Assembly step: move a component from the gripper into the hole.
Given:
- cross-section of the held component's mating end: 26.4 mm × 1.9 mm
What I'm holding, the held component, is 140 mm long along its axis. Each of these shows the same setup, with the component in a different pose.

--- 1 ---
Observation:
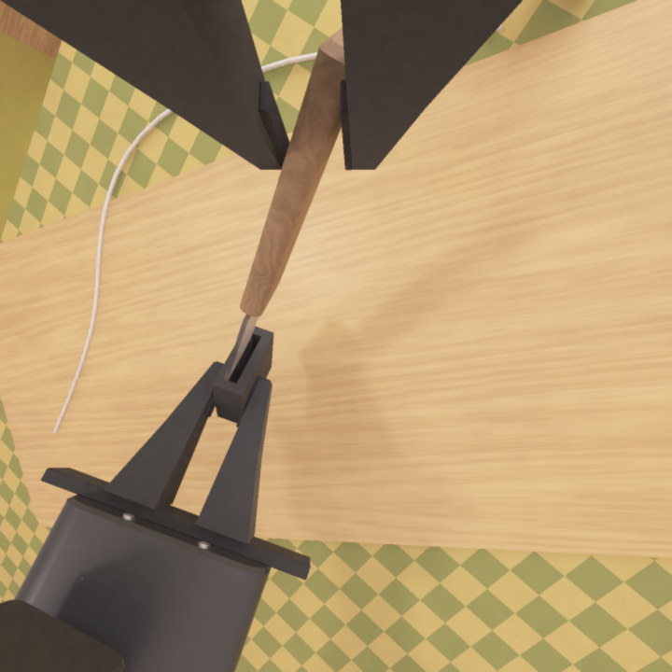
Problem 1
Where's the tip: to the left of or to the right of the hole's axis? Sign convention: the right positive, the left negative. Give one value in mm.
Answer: -5.1
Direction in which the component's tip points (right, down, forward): [-0.37, 0.57, 0.73]

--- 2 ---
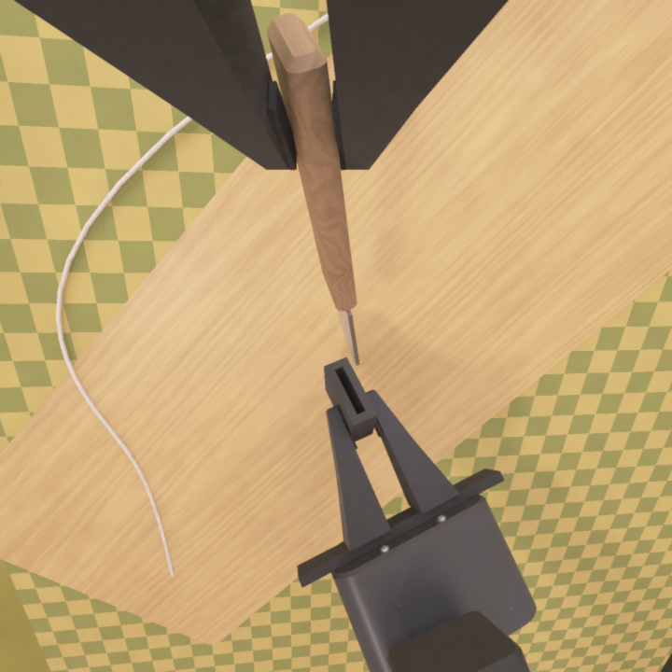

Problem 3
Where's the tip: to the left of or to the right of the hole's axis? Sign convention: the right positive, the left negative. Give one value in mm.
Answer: -0.7

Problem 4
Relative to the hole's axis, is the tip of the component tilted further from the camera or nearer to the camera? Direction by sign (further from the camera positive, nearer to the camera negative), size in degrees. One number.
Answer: 1
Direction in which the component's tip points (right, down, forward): [0.12, 0.50, 0.86]

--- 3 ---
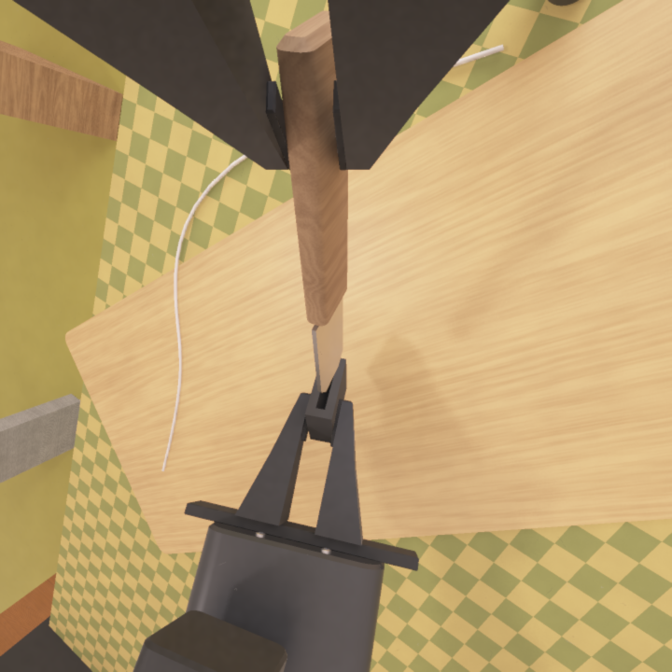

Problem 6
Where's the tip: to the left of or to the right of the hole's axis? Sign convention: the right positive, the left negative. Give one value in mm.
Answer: 2.8

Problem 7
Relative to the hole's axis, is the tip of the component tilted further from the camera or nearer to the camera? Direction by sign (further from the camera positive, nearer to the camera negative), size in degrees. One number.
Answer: -2
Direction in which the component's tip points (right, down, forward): [0.02, 0.62, 0.78]

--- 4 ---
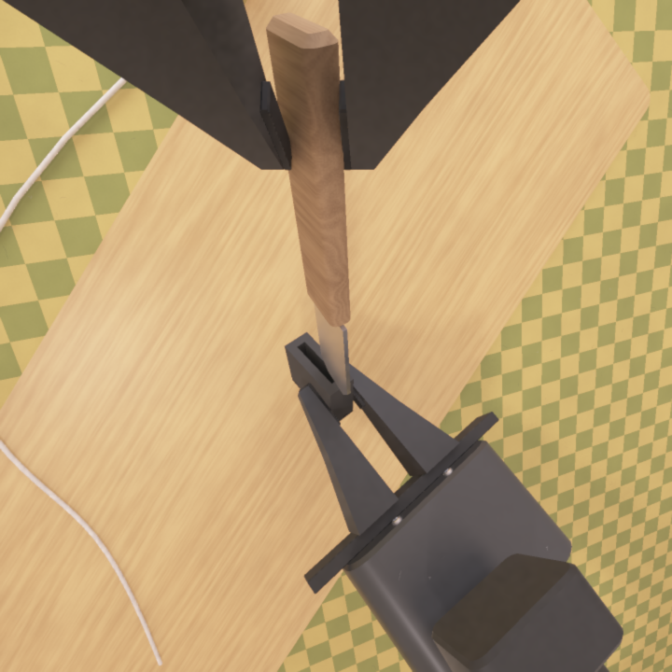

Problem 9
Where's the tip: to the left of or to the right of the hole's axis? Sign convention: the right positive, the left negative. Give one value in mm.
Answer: 8.4

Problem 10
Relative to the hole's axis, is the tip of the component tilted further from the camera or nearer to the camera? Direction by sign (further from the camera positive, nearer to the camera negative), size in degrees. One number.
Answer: -2
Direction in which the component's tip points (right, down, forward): [0.06, 0.64, 0.77]

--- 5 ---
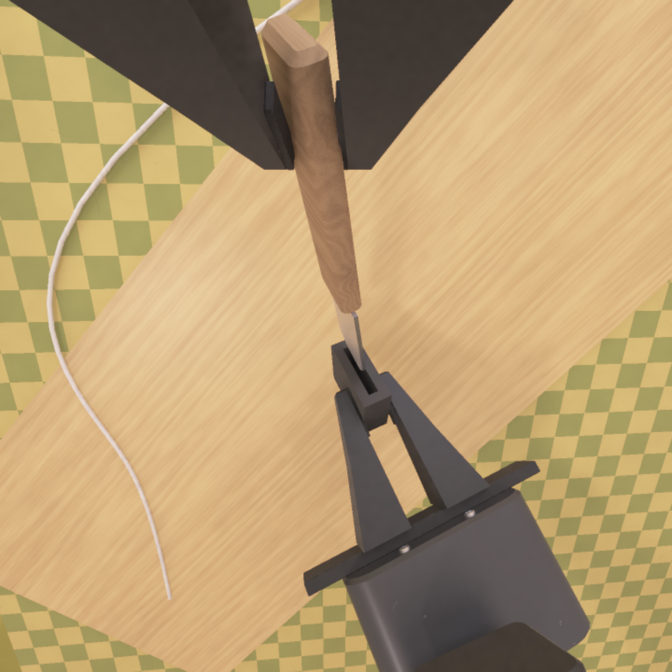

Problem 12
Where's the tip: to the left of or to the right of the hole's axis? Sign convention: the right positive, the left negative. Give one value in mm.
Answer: -3.0

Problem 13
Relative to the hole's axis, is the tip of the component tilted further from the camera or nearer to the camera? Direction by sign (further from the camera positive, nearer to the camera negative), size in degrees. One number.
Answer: 3
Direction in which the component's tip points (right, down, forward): [0.13, 0.53, 0.84]

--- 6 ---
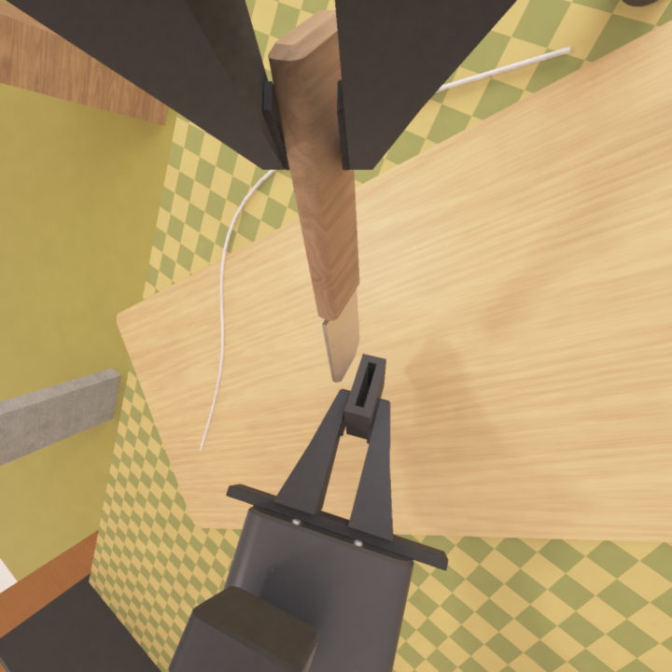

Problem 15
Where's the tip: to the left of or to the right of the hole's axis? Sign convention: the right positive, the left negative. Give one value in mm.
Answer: -9.8

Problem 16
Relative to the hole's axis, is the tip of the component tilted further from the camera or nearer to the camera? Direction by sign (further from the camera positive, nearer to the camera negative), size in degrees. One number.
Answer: -1
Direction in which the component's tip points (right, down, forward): [0.08, 0.58, 0.81]

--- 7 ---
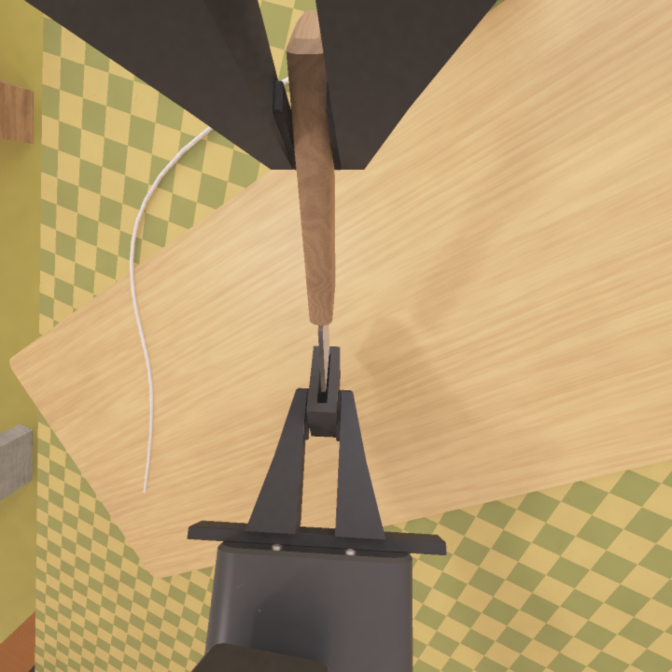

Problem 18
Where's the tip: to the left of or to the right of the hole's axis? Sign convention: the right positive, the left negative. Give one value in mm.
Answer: 1.1

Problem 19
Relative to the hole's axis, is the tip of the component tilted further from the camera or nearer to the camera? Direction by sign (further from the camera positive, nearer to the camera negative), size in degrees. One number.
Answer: -3
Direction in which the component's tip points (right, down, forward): [0.00, 0.61, 0.79]

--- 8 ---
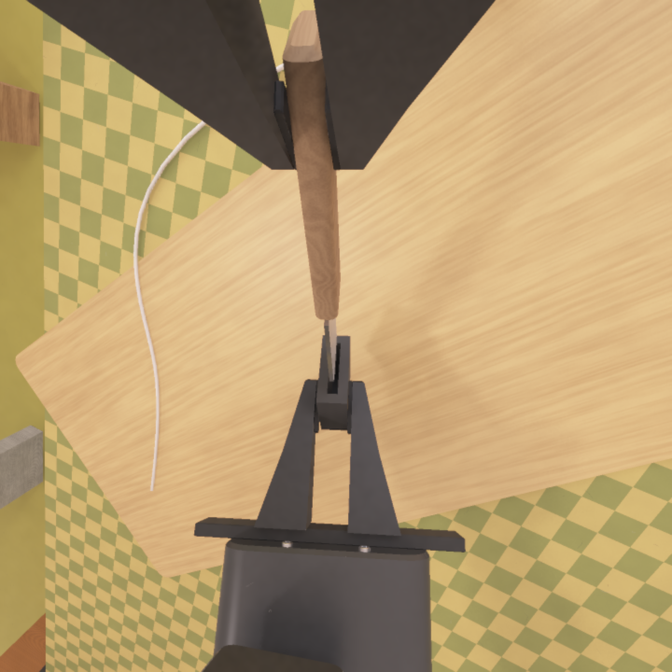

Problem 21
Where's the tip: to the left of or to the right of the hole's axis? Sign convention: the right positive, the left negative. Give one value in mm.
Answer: 0.0

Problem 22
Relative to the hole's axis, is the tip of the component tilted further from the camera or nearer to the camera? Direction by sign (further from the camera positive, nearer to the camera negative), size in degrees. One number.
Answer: 0
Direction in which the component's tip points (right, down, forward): [0.04, 0.57, 0.82]
